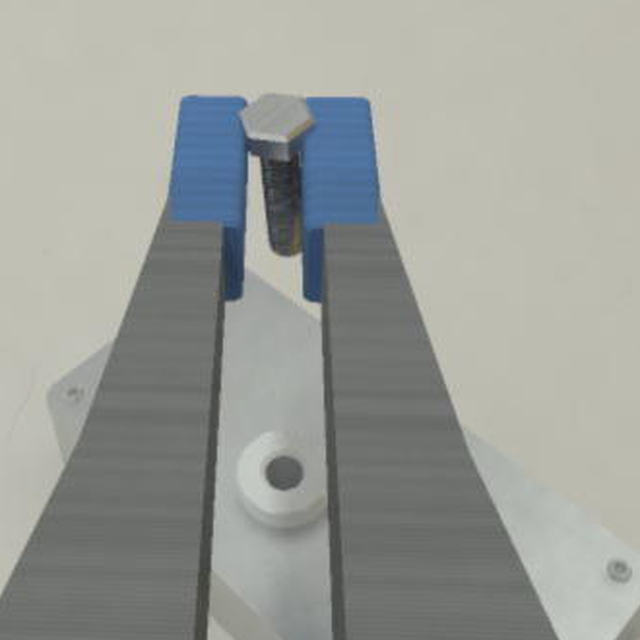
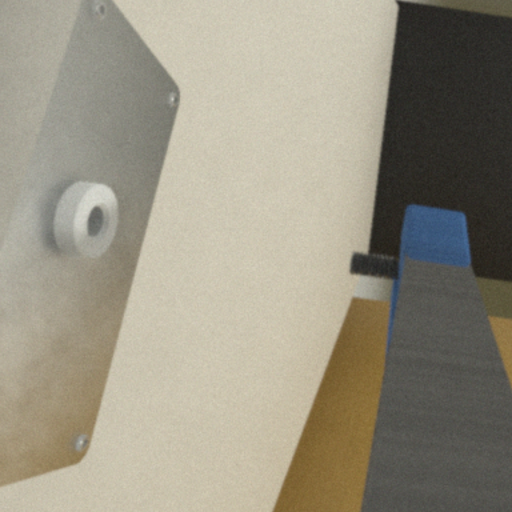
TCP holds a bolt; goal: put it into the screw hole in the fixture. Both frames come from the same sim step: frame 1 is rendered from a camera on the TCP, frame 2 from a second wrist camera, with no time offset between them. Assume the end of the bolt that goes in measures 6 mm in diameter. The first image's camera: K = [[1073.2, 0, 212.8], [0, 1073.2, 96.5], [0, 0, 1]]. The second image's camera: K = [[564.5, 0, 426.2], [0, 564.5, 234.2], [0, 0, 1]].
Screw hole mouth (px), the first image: (284, 470)
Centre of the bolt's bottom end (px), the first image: (287, 243)
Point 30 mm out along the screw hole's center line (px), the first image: (279, 370)
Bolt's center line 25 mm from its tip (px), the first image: (277, 125)
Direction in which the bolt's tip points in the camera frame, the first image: [0.10, 0.75, 0.66]
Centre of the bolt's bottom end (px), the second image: (351, 262)
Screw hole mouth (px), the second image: (98, 222)
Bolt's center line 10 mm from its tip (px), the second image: (392, 268)
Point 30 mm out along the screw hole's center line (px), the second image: (226, 240)
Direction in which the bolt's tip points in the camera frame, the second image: [-0.99, -0.14, 0.04]
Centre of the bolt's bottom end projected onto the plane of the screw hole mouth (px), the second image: (103, 226)
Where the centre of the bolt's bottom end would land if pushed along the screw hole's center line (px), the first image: (295, 463)

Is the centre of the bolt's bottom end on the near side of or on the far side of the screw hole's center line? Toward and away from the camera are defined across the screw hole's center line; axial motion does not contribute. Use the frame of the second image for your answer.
Far side

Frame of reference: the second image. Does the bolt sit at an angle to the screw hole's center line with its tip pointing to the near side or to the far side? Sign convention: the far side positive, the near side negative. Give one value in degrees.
4

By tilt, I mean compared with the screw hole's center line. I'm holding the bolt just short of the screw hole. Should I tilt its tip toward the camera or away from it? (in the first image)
Toward the camera.

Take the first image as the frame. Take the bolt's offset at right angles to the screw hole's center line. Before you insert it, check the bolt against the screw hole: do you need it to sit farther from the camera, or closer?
Closer

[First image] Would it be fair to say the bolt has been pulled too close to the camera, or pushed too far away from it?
pushed
